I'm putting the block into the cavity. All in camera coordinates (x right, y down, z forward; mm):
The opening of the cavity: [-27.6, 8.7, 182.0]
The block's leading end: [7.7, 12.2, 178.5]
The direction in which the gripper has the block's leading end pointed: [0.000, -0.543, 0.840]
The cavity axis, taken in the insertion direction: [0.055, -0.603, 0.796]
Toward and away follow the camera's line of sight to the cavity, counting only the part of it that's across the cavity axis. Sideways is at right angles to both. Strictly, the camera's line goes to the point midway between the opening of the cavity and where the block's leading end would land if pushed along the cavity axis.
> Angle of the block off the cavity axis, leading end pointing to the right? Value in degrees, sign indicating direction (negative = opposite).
-2
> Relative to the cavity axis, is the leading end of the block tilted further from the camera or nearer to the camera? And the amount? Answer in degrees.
Further, 5°
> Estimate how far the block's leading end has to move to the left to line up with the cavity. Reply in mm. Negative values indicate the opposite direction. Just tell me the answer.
35.3
